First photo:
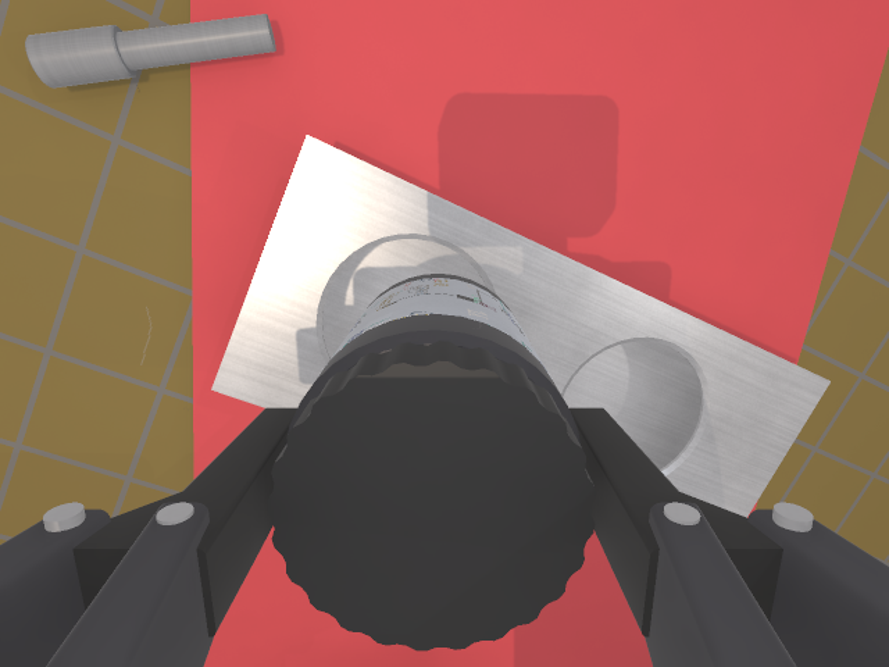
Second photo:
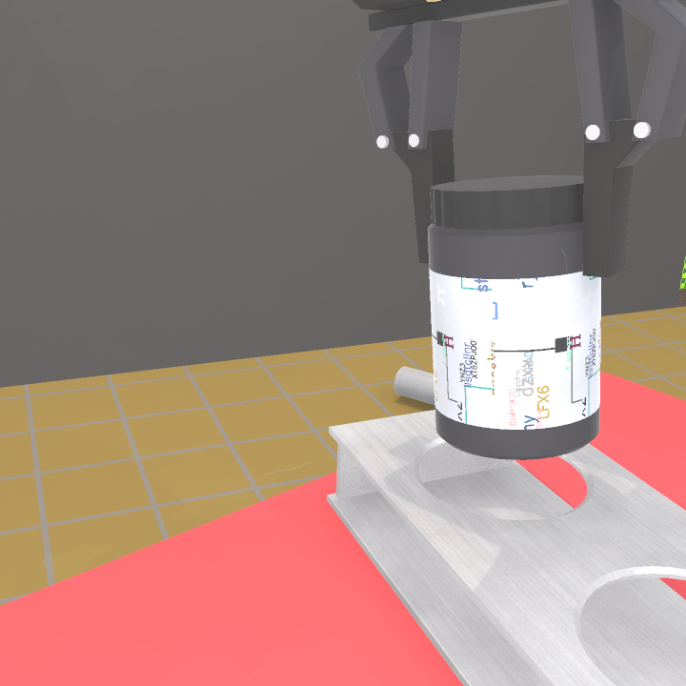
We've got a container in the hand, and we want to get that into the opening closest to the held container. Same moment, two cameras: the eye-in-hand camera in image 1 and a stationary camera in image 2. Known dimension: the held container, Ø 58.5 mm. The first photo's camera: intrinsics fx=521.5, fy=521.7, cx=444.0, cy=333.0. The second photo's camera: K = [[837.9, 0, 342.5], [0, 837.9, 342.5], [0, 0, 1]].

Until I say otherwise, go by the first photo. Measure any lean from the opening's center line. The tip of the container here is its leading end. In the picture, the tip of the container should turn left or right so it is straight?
left
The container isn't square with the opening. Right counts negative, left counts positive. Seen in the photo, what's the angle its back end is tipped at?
7.5°
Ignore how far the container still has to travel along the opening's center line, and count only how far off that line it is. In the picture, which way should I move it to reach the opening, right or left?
left
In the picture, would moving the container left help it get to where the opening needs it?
Yes
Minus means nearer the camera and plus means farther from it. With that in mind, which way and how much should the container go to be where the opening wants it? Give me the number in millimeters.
-7.9 mm
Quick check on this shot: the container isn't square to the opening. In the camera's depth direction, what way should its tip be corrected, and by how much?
Toward the camera, 3.3°
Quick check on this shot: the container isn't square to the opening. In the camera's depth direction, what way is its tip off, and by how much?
Away from the camera, 3.3°
